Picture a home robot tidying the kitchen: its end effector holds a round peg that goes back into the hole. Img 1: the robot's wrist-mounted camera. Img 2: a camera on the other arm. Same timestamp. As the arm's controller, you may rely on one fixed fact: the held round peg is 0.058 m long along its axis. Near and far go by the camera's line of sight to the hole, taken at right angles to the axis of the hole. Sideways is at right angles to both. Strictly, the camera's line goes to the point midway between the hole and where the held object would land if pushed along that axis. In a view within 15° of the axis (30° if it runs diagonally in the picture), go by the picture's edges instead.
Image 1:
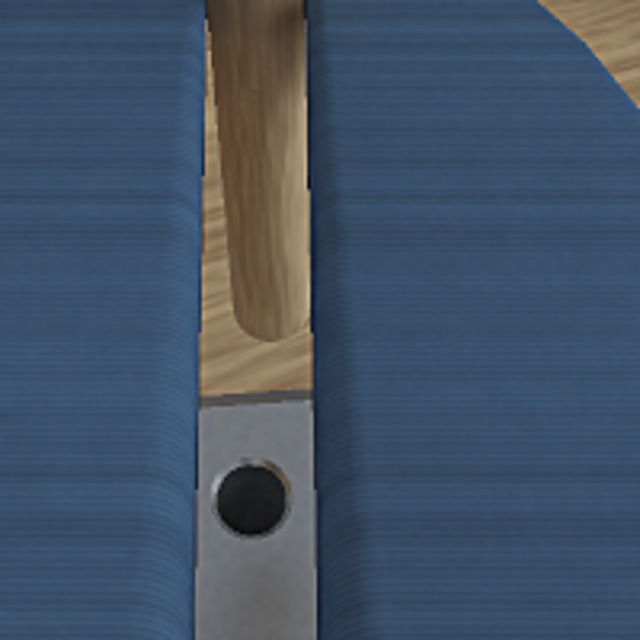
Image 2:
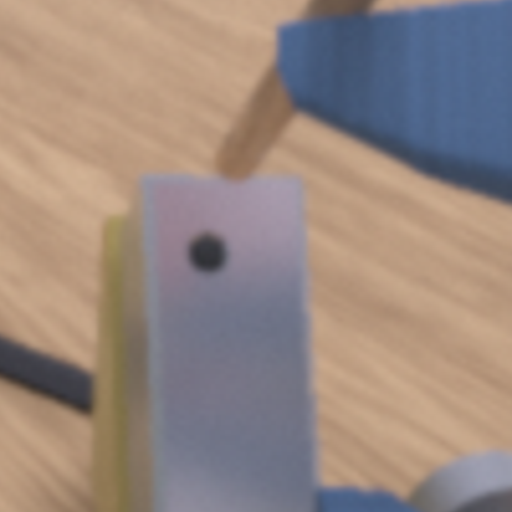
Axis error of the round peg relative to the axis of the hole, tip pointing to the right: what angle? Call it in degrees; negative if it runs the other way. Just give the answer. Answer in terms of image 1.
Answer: +1.3
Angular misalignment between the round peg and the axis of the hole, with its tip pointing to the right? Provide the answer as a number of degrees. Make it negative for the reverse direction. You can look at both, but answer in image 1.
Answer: +1.3
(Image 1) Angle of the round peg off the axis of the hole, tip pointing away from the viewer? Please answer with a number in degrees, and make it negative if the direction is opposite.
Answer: +1.1
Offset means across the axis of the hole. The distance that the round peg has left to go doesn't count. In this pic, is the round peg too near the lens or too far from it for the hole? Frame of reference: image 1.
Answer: Too far
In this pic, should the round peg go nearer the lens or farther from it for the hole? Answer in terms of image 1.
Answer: Nearer
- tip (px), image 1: (271, 304)
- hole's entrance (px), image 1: (251, 497)
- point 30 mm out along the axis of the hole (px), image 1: (250, 347)
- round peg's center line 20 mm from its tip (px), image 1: (264, 177)
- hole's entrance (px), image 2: (208, 253)
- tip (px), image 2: (235, 161)
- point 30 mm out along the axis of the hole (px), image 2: (255, 176)
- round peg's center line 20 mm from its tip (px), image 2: (278, 96)
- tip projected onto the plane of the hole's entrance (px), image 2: (190, 242)
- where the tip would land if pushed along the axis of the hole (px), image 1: (269, 463)
